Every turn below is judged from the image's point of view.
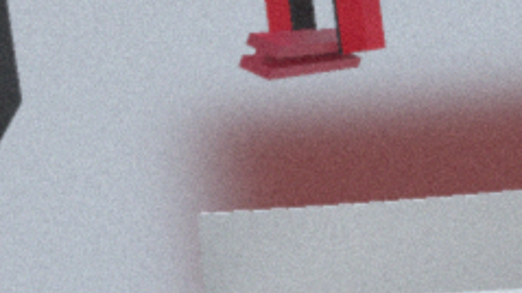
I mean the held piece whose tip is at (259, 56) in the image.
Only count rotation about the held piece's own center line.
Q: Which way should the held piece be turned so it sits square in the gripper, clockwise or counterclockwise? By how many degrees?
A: Counterclockwise, 28 degrees
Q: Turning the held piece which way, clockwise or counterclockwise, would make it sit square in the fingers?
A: Counterclockwise
